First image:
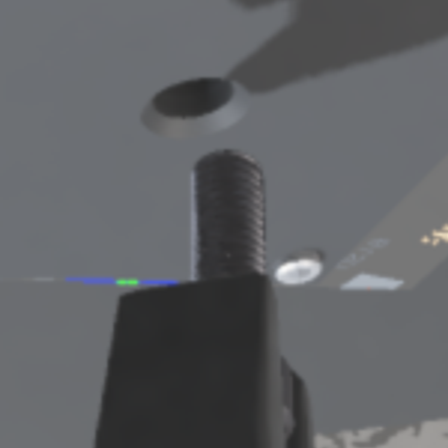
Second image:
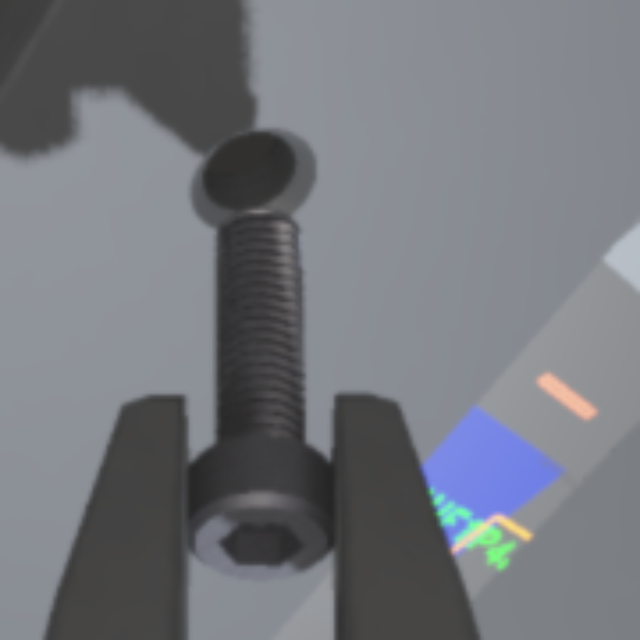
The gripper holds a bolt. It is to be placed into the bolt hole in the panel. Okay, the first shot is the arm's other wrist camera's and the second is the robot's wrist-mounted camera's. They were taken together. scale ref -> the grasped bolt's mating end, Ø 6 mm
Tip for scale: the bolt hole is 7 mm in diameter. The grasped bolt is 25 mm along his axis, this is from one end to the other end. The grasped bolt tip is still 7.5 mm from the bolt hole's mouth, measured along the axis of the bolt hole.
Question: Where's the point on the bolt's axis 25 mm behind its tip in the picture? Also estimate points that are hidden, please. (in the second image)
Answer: [260, 540]
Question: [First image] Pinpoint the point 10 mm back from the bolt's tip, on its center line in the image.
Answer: [228, 269]
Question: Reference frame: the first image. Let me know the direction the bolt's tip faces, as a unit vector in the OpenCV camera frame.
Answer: [0.00, -0.84, 0.55]
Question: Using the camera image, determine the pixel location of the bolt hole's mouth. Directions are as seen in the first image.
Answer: [196, 108]
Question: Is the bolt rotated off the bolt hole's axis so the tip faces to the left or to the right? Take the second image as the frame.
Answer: Right
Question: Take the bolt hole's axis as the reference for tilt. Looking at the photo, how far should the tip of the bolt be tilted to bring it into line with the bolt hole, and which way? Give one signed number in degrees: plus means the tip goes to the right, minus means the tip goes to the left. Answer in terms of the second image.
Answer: -17°
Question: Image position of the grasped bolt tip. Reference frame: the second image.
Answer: [259, 235]
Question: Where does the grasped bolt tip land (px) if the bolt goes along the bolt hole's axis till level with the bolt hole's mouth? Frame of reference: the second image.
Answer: [229, 167]
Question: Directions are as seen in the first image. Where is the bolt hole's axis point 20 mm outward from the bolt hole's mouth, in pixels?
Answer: [238, 325]
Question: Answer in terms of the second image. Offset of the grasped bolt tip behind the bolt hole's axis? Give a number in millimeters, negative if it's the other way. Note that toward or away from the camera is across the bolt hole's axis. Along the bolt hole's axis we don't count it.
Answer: -2.2
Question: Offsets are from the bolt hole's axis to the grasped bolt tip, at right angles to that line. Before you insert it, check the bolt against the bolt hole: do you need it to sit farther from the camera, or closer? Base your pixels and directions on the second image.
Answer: Farther
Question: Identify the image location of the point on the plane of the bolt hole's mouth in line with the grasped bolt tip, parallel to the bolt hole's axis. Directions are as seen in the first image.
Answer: [211, 93]
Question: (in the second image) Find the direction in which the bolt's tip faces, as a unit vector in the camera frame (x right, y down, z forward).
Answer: [0.00, -0.84, 0.55]
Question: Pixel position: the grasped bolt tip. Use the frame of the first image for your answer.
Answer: [227, 173]
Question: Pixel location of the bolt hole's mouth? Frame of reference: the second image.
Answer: [253, 182]
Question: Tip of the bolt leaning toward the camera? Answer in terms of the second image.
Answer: Yes
